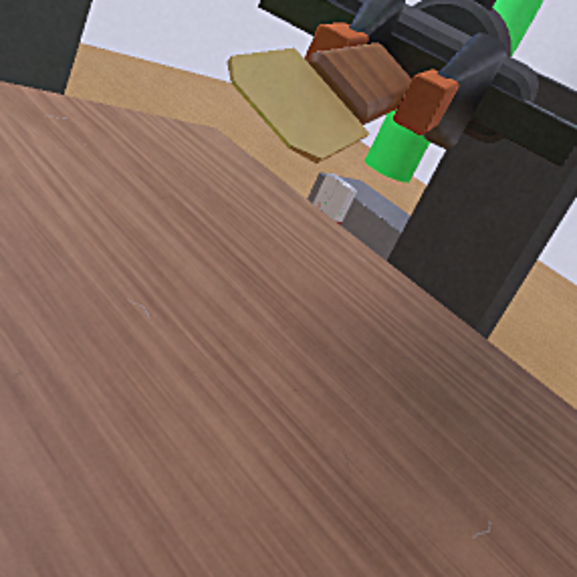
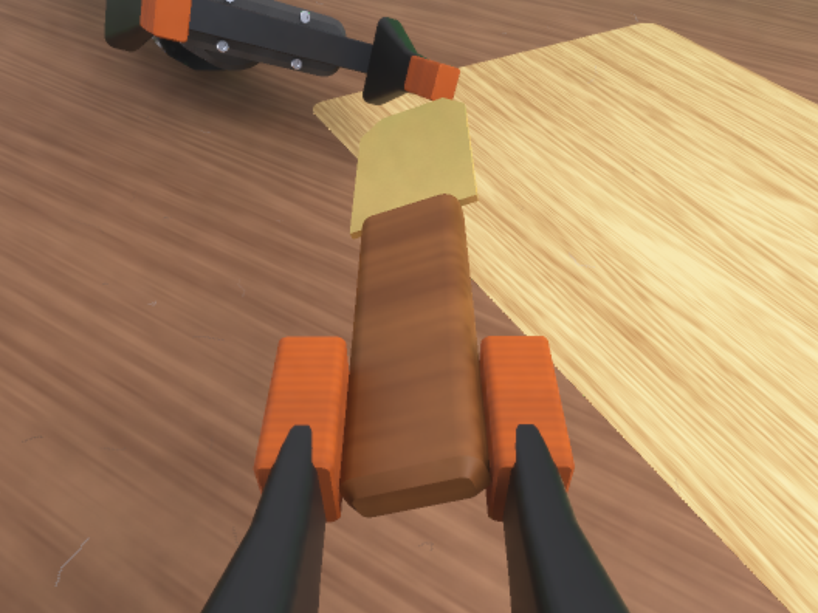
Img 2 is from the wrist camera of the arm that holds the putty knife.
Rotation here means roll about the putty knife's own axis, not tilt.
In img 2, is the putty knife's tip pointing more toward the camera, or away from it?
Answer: Away
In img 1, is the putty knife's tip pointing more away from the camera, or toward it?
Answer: Toward
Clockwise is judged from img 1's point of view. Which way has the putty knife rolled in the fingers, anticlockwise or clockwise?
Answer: Clockwise
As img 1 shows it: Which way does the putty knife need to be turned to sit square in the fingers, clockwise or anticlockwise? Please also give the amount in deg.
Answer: Anticlockwise, 20°
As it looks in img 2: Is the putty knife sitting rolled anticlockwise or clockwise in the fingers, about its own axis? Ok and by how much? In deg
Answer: Anticlockwise, 20°
